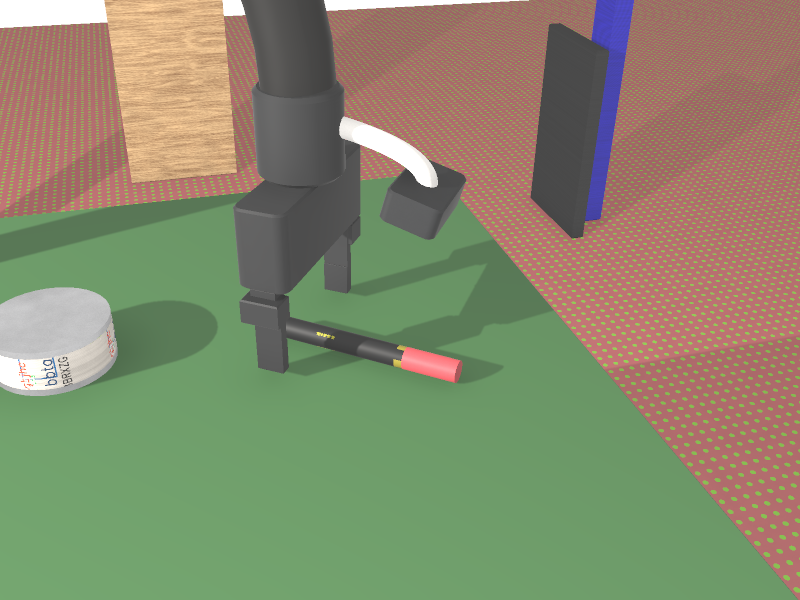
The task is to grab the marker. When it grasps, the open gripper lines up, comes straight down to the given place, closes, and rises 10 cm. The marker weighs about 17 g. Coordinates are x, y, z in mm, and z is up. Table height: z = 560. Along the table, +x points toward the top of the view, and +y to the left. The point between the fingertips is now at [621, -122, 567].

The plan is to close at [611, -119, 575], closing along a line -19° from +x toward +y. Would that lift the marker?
No.
